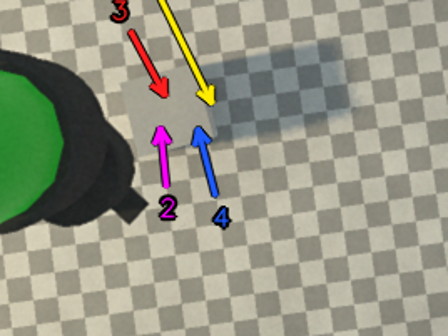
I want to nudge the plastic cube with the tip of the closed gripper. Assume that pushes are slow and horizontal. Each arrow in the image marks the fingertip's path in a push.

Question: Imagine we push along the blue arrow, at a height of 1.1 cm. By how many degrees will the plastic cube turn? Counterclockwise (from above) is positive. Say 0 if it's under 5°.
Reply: 18
